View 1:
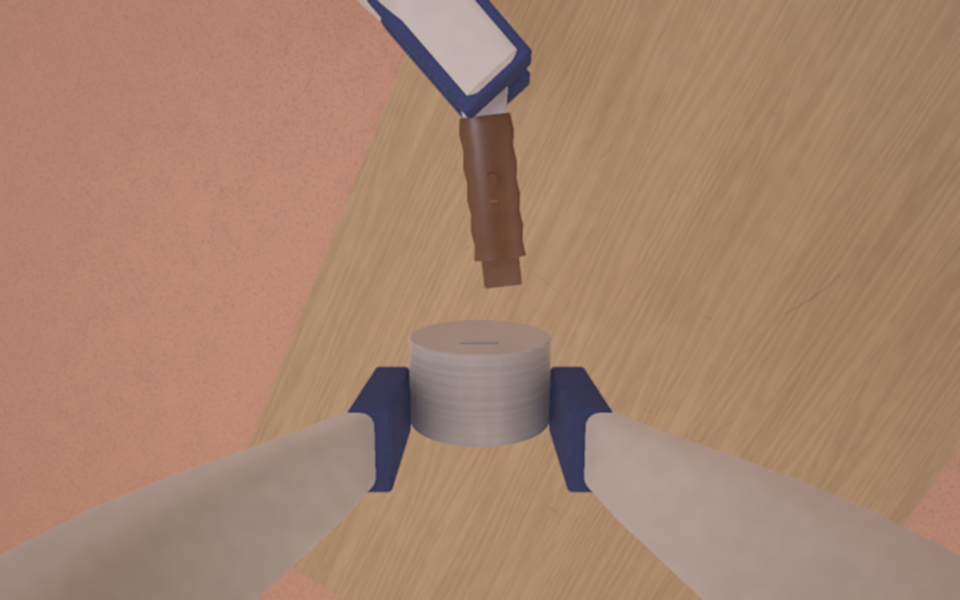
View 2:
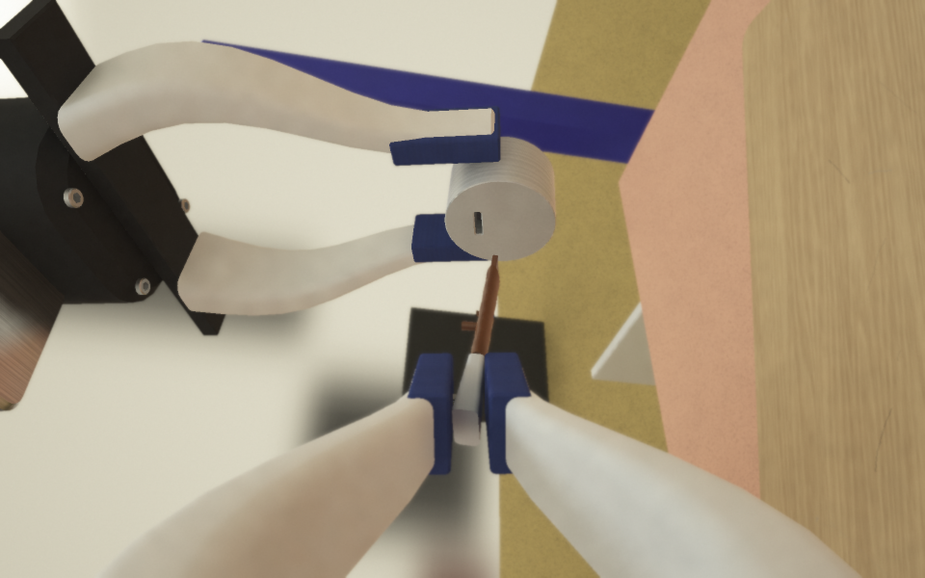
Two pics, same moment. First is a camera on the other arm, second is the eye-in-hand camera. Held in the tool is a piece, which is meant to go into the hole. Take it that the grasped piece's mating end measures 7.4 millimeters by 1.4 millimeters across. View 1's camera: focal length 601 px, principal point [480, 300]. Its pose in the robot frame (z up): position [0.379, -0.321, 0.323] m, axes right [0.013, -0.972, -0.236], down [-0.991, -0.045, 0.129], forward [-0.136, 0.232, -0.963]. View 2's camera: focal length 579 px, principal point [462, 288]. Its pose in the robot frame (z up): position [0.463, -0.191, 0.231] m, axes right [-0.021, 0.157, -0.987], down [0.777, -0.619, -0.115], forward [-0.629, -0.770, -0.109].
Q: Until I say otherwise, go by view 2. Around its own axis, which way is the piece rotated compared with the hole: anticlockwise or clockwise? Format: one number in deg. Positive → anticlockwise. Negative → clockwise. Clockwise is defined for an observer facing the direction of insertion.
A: -1
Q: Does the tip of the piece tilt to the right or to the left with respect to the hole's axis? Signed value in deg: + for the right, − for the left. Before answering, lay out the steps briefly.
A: Tip at [495, 265]
30 mm back along its center line: [478, 357]
If it were straight, that would be at [490, 367]
The difference has a component of 12.2 px to the left
At about 4.59 px/mm, that's 12.2 / 4.59 = 2.7 mm
Its rear end leans asin(2.7 / 30) = 5° that way, so its tip points to the right
Final answer: 5
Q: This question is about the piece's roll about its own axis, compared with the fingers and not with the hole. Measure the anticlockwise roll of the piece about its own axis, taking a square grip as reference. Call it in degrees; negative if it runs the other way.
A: 2
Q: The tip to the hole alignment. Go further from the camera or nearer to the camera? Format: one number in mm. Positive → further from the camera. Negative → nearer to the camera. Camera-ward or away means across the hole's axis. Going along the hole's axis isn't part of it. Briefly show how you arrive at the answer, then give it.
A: View 2: tip at [495, 265], hole at [478, 224]
View 1: tip at [503, 285], hole at [479, 342]
Let g be the gap along the axis, d the offset away from view 2's camera, and s the offset to the right in view 2
s ≈ 5.2 mm
In view 2 it looks 10.1 mm out along the axis: 0.7 g + 0.72 d - 0.02 s = 10.1
In view 1 it looks 11.1 mm out along the axis: 0.97 g - 0.02 d + 0.26 s = 11.1
Solving: g = 10.1 mm, d = 4.3 mm
Final answer: -4.3
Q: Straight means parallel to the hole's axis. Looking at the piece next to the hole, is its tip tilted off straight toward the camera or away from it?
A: Its tip is tilted off away from the camera.
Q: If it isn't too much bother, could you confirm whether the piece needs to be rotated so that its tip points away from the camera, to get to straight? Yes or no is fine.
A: No
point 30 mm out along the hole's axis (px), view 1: [479, 183]
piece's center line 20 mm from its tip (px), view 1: [492, 183]
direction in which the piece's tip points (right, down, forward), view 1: [0.12, 0.96, 0.26]
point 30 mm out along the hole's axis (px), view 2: [470, 316]
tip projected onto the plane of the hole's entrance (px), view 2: [497, 236]
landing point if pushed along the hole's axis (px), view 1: [502, 336]
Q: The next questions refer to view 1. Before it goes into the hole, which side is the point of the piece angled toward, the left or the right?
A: It's angled toward the right.
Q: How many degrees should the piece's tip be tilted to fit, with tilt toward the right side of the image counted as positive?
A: -7°
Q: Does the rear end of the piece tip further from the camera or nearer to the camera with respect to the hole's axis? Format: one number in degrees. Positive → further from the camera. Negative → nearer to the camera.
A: -5
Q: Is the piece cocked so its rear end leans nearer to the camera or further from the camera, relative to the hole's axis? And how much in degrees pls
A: 5° nearer
